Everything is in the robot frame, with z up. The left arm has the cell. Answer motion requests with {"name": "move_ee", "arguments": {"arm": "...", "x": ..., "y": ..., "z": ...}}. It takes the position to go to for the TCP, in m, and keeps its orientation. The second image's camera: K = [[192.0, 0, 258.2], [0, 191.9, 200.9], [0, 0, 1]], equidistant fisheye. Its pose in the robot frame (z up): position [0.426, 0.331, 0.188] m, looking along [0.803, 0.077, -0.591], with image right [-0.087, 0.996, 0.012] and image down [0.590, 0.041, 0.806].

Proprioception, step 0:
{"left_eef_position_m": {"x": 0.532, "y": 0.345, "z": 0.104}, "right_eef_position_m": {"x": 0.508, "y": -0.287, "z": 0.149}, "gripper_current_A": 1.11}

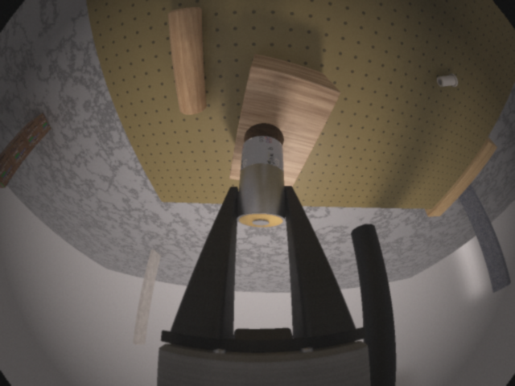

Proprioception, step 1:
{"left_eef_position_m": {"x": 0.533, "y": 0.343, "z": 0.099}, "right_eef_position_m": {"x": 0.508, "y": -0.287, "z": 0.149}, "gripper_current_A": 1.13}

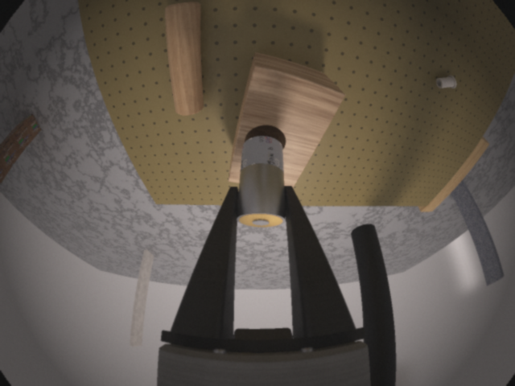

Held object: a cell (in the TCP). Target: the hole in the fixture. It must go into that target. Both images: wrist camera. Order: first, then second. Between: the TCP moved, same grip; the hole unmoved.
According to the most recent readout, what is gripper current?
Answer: 1.13 A
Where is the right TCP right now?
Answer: {"x": 0.508, "y": -0.287, "z": 0.149}
